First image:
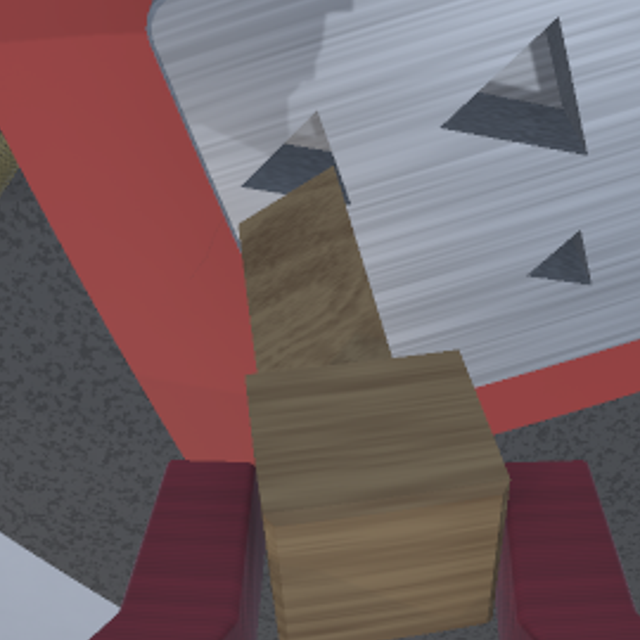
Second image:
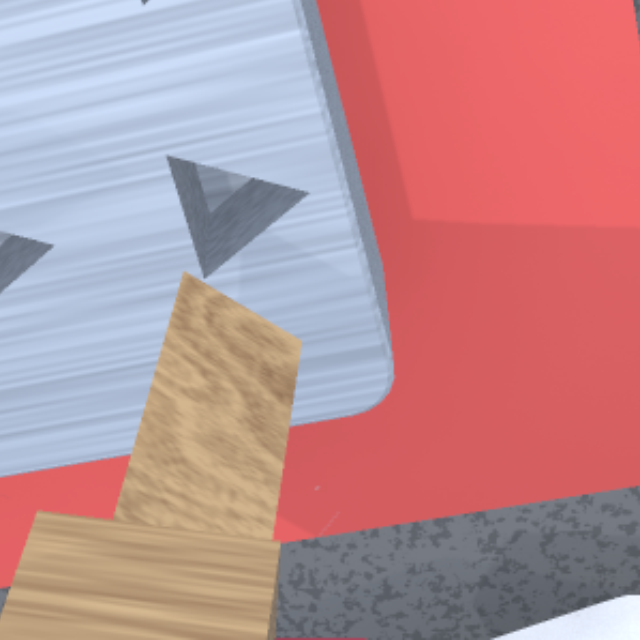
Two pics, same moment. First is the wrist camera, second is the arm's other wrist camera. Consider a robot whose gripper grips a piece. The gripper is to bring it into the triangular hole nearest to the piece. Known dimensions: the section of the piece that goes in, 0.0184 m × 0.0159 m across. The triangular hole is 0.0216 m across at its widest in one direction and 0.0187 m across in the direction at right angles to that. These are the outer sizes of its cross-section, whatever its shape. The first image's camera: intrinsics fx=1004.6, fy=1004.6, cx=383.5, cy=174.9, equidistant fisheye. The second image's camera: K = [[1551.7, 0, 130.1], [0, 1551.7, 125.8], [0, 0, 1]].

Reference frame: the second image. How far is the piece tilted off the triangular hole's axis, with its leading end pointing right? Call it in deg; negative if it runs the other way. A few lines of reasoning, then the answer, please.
Leading end at (223, 329)
50 mm back along its center line: (161, 599)
If it were straight, that would be at (206, 596)
The difference has a component of 45.4 px left
At about 9.51 px/mm, that's 45.4 / 9.51 = 4.8 mm
Its tail end leans asin(4.8 / 50) = 6° that way, so its leading end points right
Final answer: +6
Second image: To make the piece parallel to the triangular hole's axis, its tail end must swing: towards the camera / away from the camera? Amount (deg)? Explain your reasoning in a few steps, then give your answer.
If it were straight, the piece would be seen about 34° from end-on
It's seen about 36° from end-on
Its tail end leans 36 - 34 = 2° away from the camera, so its leading end points towards the camera
Final answer: Towards, 2°
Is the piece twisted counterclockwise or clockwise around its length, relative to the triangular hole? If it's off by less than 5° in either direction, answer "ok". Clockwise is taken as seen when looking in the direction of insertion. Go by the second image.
Clockwise
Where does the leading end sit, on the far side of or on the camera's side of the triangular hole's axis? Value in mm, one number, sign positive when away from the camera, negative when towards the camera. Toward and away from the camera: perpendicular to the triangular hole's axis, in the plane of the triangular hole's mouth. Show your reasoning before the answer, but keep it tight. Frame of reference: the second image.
The second image: leading end at (223, 329), triangular hole at (226, 209)
The first image: leading end at (302, 215), triangular hole at (302, 168)
Let g be the gap along the axis, d the offset away from the second image's camera, and s the offset to the right in the second image
s ≈ 0.6 mm
In the second image it looks 15.9 mm out along the axis: 0.49 g + 0.87 d = 15.9
In the first image it looks 7.7 mm out along the axis: 0.5 g - 0.86 d - 0.03 s = 7.7
Solving: g = 23.8 mm, d = 4.9 mm
Final answer: +4.9
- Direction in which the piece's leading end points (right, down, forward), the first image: [-0.19, -0.49, 0.85]
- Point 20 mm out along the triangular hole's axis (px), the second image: (221, 283)
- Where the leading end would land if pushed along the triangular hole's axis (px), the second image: (228, 239)
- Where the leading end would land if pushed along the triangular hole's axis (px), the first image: (299, 145)
